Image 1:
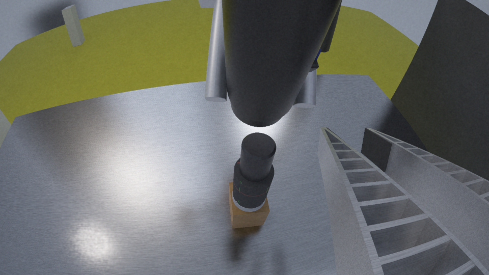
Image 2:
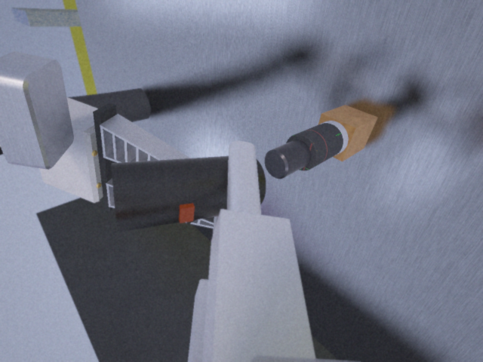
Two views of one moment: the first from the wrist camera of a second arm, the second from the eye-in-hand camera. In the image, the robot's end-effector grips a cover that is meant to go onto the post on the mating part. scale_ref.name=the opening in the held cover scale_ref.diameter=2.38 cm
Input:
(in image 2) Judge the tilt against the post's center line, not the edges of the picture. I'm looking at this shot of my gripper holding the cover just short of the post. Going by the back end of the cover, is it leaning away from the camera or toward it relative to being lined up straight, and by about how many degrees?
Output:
Away from the camera, 10°

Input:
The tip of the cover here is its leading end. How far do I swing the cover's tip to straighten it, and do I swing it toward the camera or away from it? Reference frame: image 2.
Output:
10°, away from the camera

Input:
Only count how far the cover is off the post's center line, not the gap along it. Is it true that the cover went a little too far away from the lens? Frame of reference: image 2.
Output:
No

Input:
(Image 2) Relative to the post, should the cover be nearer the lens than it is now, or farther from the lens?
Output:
Farther

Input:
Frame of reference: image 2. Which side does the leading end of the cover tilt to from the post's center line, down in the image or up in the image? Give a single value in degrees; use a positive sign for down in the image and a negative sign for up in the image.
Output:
18

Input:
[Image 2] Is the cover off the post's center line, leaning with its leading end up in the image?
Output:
no
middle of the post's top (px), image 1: x=259, y=144
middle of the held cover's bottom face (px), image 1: x=258, y=101
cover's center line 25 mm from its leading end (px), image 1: x=264, y=74
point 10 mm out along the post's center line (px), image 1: x=261, y=133
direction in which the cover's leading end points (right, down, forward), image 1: [-0.03, 0.34, 0.94]
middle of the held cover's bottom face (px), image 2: x=253, y=181
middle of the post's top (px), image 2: x=274, y=165
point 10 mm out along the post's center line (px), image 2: x=265, y=169
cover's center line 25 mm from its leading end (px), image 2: x=216, y=185
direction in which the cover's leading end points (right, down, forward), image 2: [0.91, -0.09, 0.40]
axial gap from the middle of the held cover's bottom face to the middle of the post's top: 28.8 mm
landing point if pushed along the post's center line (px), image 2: x=282, y=167
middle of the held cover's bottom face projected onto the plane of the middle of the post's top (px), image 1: x=253, y=135

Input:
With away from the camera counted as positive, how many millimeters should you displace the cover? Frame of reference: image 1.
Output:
-6.1 mm
